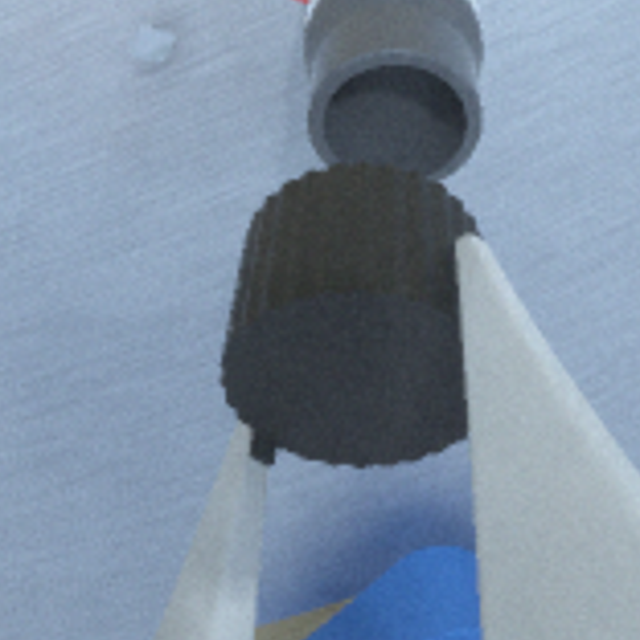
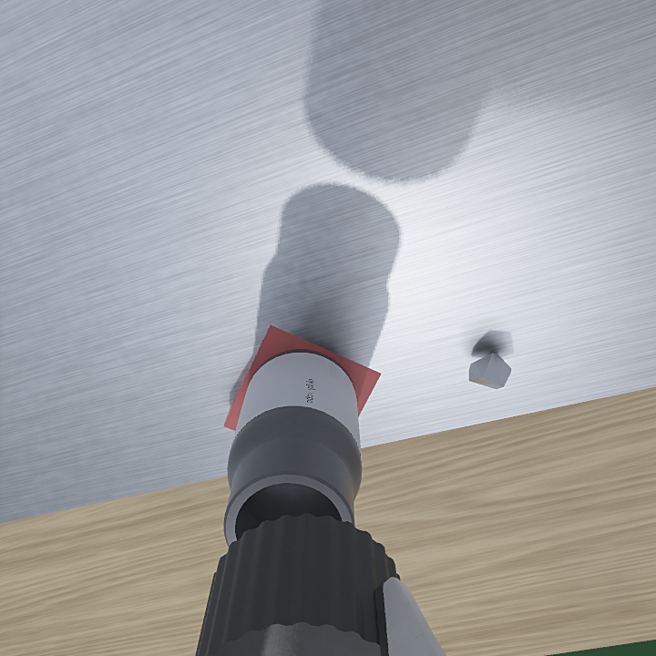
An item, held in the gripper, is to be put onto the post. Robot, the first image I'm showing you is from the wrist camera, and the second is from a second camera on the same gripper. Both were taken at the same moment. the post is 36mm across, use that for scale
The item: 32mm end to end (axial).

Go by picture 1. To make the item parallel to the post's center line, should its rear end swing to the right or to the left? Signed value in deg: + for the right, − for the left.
0

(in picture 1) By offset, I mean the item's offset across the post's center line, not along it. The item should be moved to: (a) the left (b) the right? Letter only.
b

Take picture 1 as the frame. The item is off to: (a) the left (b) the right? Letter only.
a

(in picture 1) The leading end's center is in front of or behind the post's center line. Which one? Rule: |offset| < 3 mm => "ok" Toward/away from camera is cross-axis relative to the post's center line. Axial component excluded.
Behind

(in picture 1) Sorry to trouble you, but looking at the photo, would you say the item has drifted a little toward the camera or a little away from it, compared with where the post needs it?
away
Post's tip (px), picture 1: (395,126)
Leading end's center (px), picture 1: (363,257)
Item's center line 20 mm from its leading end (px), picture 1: (361,336)
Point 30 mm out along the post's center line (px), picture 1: (397,219)
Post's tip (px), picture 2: (289,530)
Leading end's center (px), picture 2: (306,594)
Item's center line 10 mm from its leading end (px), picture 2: (305,627)
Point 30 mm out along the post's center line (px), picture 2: (281,607)
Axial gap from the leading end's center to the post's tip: 33.2 mm
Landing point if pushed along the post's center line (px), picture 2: (310,510)
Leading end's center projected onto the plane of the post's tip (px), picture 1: (366,151)

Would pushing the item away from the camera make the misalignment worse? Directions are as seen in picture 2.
No

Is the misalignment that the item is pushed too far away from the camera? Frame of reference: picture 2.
No
